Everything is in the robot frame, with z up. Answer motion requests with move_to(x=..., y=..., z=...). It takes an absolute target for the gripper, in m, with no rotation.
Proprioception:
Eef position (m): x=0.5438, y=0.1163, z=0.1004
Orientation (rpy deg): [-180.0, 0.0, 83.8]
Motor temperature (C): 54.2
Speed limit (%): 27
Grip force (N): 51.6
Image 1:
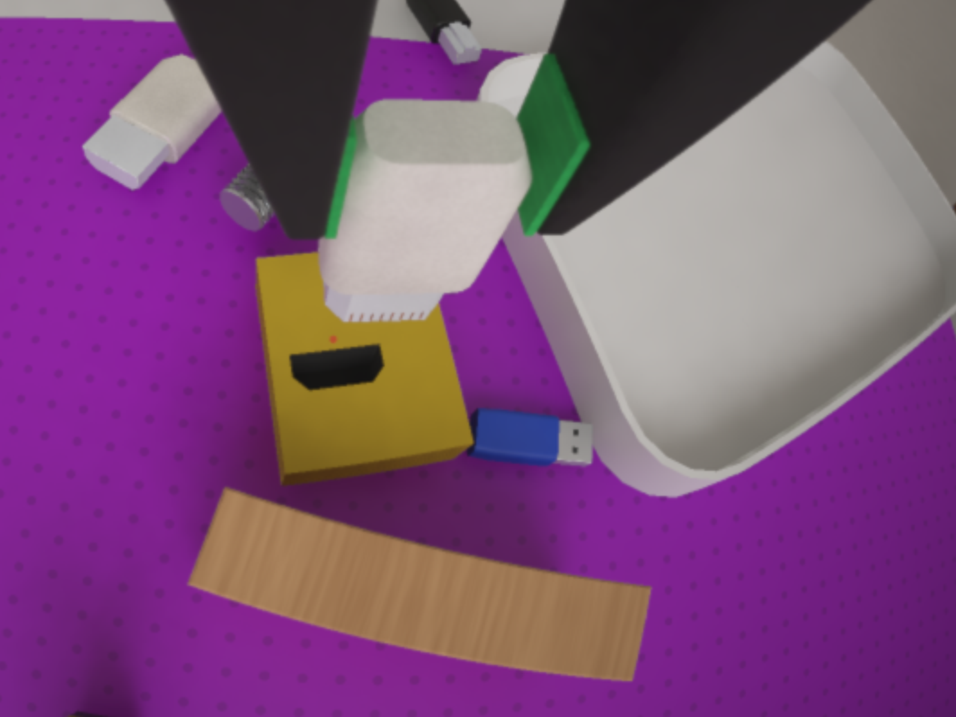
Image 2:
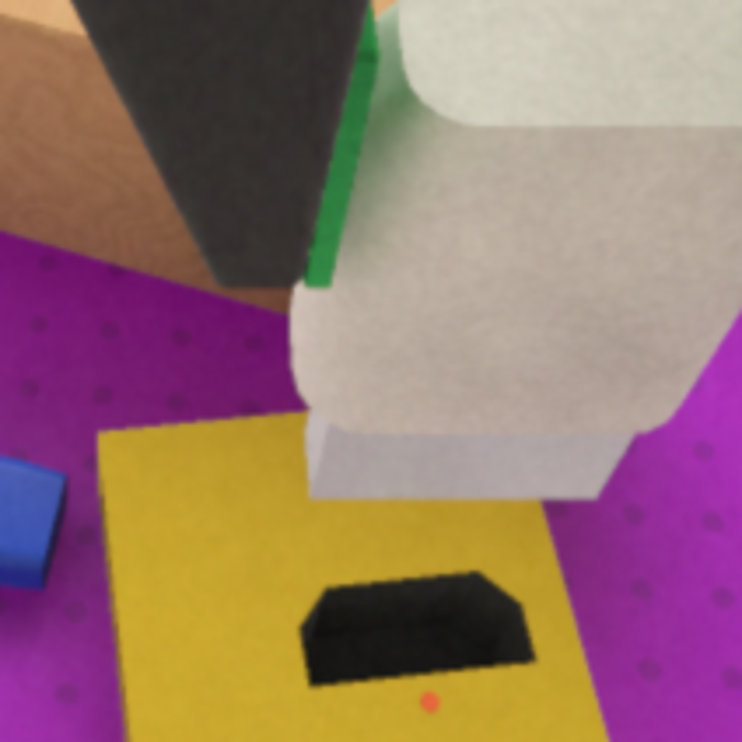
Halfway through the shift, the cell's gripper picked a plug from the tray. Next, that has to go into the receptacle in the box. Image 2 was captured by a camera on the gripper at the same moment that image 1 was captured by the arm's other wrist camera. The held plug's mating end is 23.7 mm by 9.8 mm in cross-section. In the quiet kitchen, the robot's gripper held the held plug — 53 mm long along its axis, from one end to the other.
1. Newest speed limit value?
27%

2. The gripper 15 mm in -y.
move_to(x=0.5438, y=0.1013, z=0.1004)
